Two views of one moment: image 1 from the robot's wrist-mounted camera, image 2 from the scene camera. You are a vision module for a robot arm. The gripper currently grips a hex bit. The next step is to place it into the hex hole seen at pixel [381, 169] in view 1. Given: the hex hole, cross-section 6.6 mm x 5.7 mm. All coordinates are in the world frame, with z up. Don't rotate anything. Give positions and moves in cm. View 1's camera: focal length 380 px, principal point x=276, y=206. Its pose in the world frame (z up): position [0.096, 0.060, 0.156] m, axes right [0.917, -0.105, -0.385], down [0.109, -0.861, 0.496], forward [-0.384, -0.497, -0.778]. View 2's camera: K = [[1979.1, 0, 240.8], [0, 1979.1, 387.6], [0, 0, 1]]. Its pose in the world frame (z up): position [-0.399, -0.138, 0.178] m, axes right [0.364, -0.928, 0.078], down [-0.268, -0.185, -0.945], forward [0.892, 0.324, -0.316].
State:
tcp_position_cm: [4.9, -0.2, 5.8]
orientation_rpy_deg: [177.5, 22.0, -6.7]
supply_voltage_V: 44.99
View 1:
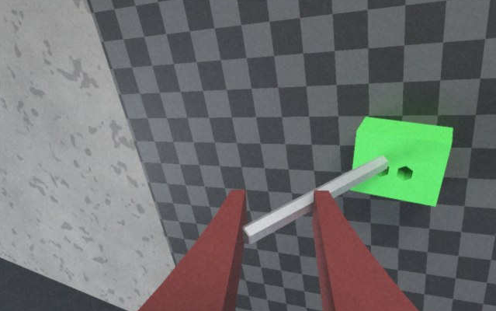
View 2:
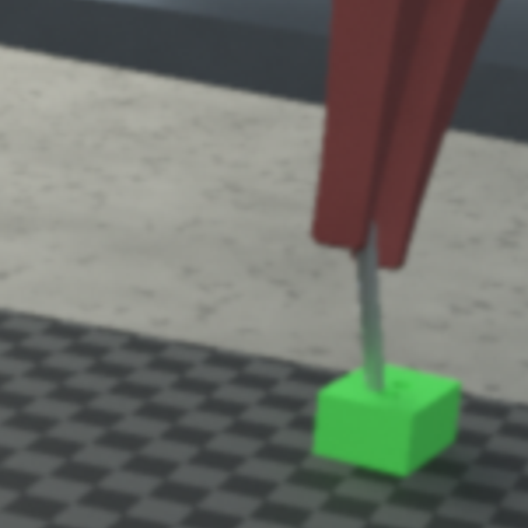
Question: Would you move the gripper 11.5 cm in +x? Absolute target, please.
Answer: [16.4, -0.2, 5.8]
